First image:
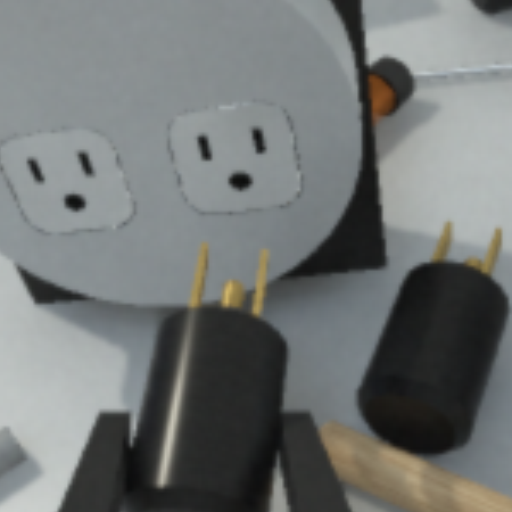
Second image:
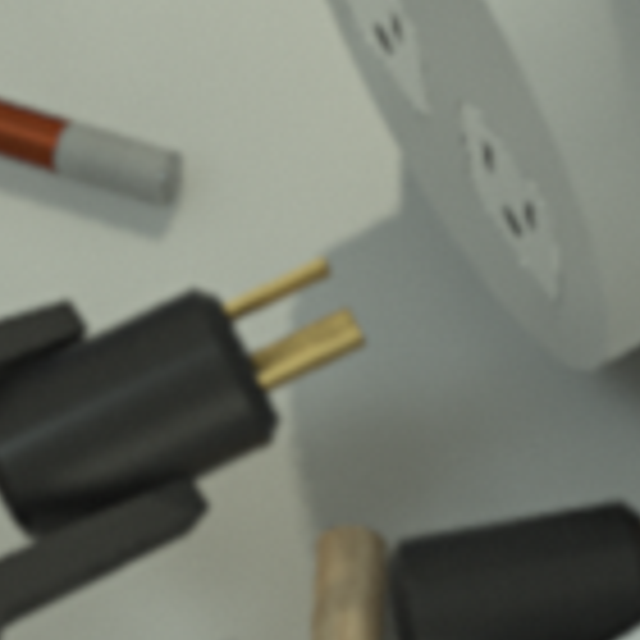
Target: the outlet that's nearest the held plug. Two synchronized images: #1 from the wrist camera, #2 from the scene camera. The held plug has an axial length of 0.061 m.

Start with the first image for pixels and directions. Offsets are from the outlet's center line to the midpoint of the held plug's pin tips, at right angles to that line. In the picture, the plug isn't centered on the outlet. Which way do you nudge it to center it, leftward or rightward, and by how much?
Leftward, 1.3 mm
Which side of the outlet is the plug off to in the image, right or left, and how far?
Right, 1.3 mm
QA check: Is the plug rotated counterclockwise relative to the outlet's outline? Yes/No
No
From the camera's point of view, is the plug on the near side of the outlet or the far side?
The far side.
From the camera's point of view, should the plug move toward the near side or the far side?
Toward the near side.
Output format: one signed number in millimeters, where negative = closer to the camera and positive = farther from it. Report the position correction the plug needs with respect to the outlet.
-5.9
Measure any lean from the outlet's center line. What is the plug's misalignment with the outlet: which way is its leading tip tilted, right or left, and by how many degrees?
Right, 4.7 degrees
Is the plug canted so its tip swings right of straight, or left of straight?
Right
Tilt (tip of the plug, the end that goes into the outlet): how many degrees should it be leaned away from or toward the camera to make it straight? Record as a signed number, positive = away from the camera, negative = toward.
8.0°
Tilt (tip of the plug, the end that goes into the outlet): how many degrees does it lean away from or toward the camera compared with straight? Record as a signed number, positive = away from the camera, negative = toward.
-8.0°
